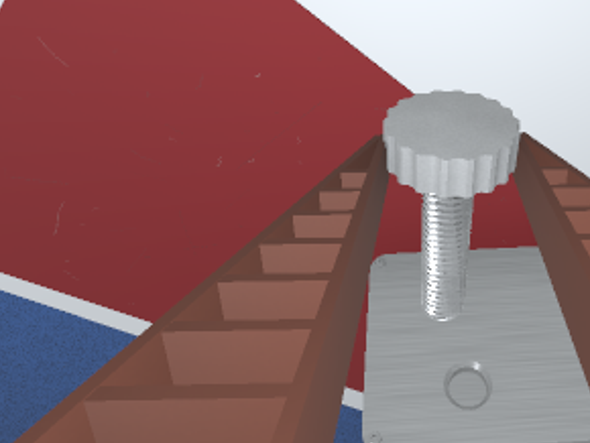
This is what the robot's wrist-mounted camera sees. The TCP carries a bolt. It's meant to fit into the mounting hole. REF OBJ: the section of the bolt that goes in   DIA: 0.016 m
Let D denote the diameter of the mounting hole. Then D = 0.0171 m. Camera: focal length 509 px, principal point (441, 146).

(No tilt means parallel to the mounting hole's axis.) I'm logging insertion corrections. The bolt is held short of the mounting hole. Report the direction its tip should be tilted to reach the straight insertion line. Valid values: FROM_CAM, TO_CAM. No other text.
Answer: FROM_CAM

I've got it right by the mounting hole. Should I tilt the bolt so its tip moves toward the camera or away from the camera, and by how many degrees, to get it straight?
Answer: Tip away from the camera, 9°

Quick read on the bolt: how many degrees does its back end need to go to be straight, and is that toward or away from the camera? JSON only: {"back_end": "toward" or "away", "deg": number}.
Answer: {"back_end": "toward", "deg": 9}

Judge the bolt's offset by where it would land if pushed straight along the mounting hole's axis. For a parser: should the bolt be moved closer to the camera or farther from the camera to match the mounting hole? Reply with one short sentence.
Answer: It should be moved closer to the camera.

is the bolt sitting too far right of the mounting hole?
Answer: no

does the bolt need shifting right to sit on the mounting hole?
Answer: yes

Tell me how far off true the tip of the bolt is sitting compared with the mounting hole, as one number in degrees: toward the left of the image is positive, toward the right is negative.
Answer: 2°

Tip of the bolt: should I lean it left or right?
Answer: Right.
